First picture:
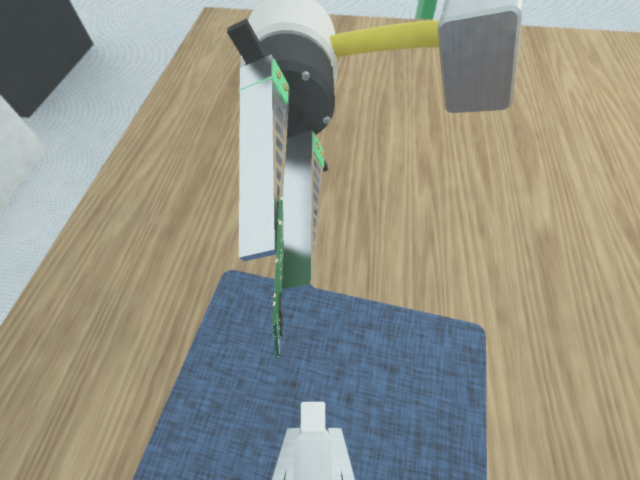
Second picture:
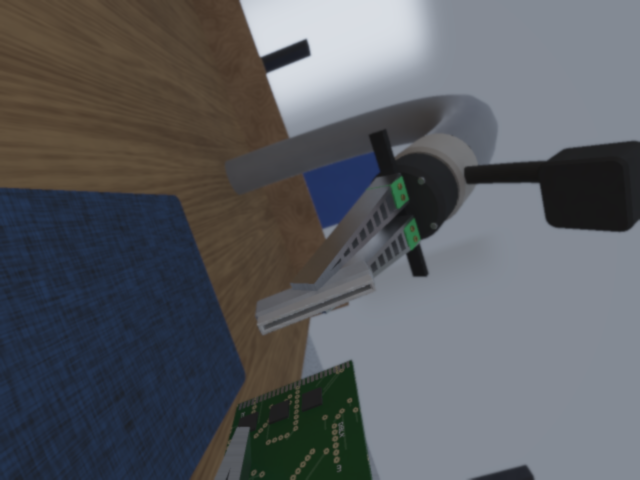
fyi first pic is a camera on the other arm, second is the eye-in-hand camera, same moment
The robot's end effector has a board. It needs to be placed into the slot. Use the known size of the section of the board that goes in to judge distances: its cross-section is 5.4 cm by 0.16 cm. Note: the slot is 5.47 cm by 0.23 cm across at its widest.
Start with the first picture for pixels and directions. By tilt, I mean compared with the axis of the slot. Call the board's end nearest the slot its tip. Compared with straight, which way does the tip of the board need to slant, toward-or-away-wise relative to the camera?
Away from the camera
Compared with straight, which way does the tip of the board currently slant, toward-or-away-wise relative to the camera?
Toward the camera
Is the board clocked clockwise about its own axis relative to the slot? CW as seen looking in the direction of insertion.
no
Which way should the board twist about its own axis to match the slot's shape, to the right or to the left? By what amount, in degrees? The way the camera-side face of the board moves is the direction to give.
left, 5°
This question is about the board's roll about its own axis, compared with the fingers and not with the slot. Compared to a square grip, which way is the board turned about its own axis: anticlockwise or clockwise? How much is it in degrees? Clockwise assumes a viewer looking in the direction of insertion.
anticlockwise, 27°
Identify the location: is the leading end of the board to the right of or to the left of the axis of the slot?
left
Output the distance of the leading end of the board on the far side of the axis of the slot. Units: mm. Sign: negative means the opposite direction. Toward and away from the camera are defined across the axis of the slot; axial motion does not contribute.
20.4
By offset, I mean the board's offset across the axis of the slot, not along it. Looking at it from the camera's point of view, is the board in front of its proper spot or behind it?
behind
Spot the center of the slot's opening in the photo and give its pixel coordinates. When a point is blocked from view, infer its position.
[314, 404]
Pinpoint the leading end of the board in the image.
[276, 344]
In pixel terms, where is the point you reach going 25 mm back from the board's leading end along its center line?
[279, 289]
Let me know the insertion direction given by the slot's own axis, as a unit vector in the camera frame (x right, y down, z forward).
[0.00, 0.90, -0.44]
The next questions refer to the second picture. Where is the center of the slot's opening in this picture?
[317, 307]
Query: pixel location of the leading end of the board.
[294, 383]
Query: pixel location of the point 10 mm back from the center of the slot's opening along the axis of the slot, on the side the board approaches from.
[319, 318]
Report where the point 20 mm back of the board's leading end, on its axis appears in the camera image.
[291, 422]
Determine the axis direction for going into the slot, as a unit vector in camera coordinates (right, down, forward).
[-0.10, -0.29, 0.95]
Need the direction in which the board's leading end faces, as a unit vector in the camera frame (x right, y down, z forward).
[-0.02, -0.34, 0.94]
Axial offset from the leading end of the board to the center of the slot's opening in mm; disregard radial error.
23.7 mm
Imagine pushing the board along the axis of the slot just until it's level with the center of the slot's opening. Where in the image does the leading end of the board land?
[292, 350]
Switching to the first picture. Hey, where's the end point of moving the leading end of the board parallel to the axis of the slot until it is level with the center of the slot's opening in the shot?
[273, 405]
